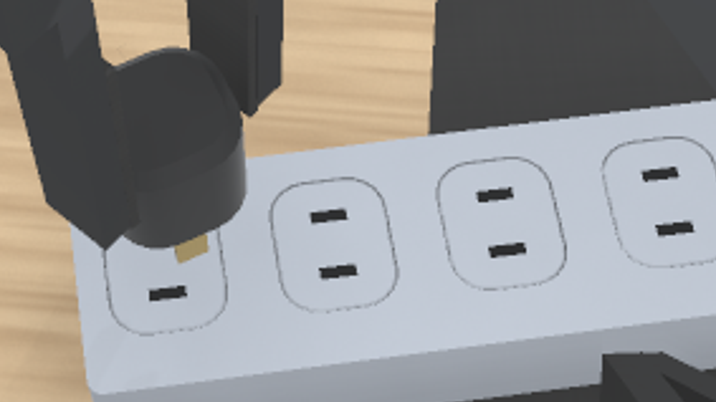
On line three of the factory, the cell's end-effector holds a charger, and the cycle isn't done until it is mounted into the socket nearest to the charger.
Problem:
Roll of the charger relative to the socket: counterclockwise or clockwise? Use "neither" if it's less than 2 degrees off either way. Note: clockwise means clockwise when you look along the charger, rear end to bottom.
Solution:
counterclockwise
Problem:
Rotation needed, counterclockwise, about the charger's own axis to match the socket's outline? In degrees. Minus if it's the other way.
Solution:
-17
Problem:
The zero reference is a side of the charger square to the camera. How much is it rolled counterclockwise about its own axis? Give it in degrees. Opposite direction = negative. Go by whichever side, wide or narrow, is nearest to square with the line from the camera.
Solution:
+15
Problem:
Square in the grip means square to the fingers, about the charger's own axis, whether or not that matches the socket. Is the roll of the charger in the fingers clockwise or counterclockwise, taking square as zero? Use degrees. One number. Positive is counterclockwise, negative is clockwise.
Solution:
-23
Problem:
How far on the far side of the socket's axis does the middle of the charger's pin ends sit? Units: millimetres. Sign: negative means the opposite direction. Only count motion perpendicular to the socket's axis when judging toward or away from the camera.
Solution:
+2.0
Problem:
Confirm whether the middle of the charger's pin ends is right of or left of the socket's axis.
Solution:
right
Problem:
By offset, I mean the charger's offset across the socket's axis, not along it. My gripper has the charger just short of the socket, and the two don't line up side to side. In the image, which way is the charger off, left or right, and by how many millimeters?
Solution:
Right, 3.8 mm
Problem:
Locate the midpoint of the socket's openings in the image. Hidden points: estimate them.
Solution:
(164,265)
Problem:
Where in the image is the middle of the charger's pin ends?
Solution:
(179,228)
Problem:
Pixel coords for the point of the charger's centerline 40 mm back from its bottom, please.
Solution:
(160,121)
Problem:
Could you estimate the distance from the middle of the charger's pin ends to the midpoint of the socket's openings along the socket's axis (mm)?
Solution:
10.5 mm
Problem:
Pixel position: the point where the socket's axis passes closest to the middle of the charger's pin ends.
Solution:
(160,239)
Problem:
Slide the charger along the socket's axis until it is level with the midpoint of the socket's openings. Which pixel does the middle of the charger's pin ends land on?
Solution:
(182,254)
